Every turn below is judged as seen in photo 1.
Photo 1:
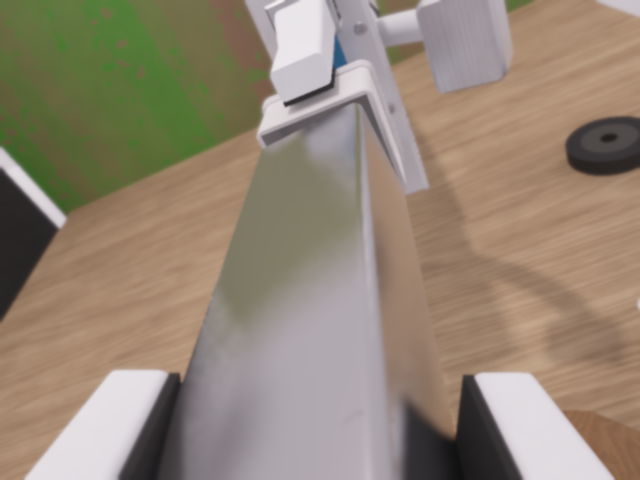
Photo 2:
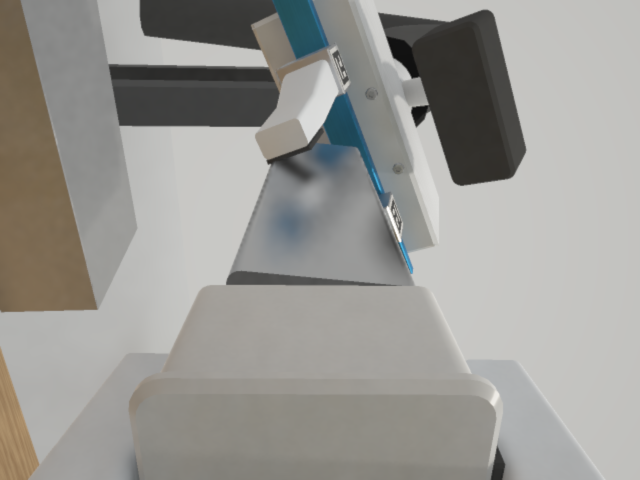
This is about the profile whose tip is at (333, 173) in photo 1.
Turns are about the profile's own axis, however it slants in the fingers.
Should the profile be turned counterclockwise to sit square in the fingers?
no
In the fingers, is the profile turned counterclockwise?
yes
